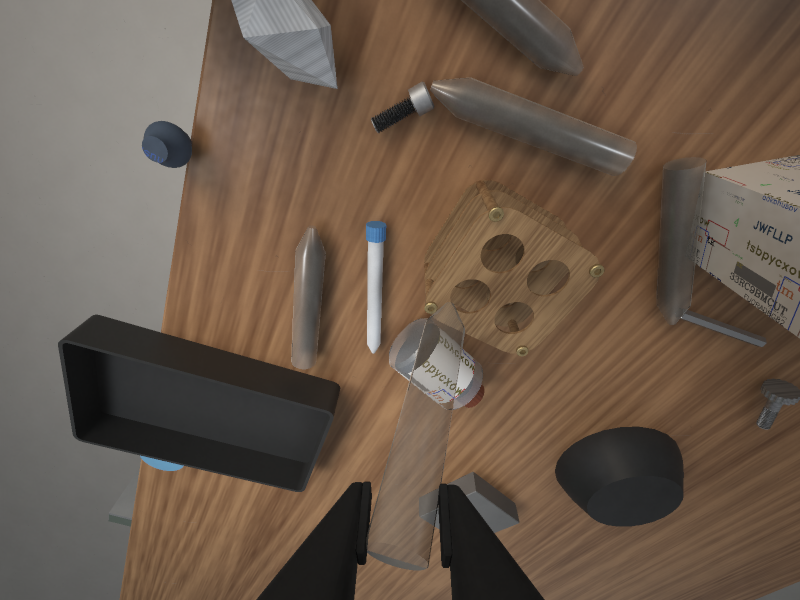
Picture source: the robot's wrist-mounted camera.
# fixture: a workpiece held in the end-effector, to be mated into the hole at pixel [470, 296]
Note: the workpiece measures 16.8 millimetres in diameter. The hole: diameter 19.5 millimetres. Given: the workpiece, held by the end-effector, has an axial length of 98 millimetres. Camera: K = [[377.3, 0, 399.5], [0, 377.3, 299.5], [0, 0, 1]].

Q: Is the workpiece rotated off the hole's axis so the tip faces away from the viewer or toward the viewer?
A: Toward
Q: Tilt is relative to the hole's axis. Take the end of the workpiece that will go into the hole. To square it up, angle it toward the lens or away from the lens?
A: Away from the lens
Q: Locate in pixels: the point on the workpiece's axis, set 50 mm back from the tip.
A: (429, 398)
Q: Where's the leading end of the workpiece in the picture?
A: (449, 305)
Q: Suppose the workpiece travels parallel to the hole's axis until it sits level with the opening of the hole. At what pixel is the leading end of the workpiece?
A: (447, 287)
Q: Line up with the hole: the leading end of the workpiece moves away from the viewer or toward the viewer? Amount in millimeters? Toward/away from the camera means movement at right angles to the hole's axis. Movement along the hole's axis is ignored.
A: Away, 7 mm
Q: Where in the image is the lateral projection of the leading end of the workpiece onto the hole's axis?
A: (474, 315)
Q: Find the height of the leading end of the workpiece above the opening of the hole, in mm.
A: 16 mm
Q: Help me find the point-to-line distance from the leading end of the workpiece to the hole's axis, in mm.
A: 13 mm
